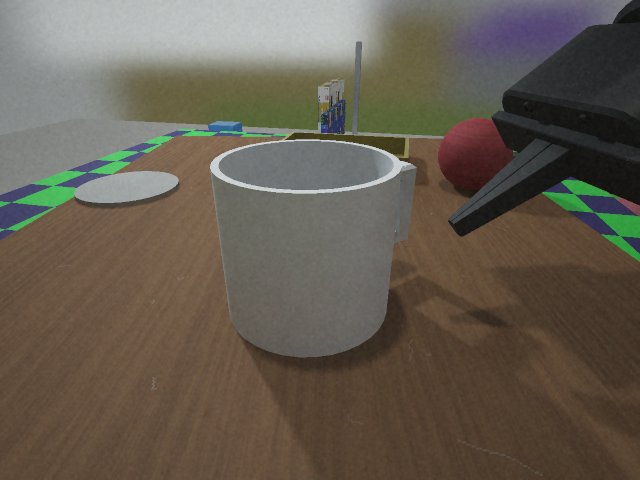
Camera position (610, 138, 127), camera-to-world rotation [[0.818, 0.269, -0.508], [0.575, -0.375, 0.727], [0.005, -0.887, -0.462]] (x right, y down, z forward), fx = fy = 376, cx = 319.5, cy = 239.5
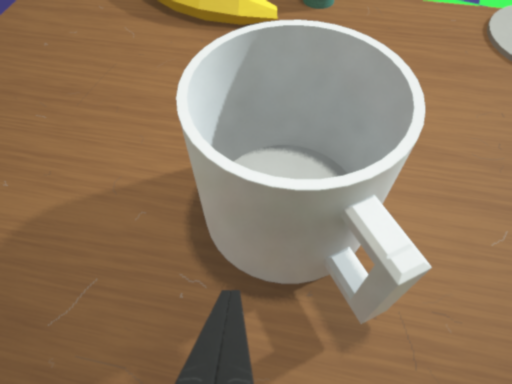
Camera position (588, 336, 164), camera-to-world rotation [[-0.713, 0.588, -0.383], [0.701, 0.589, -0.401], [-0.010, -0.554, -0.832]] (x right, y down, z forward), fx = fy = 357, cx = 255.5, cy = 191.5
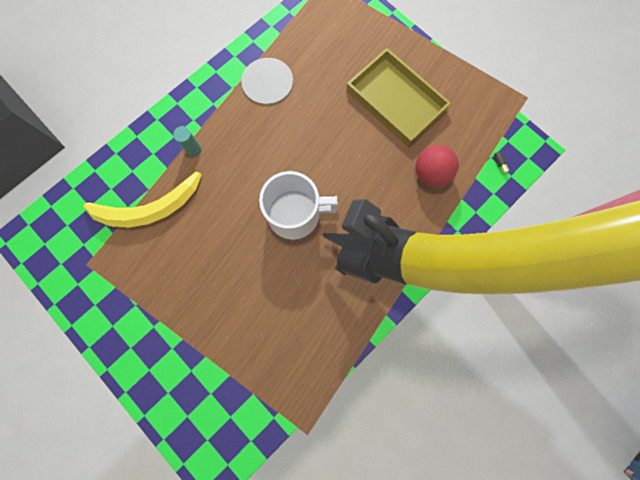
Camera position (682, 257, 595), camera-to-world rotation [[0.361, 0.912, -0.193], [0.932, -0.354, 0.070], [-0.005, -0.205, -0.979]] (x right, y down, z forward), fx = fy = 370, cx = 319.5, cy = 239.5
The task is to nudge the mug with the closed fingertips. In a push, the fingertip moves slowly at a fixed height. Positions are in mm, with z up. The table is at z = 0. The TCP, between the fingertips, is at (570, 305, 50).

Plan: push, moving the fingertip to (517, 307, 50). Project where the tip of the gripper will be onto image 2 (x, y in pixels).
(339, 204)

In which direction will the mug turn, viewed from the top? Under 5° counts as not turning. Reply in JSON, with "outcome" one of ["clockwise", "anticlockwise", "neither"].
{"outcome": "anticlockwise"}

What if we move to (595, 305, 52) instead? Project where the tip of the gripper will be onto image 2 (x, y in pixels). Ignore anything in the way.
(166, 361)

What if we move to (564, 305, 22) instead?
(248, 310)
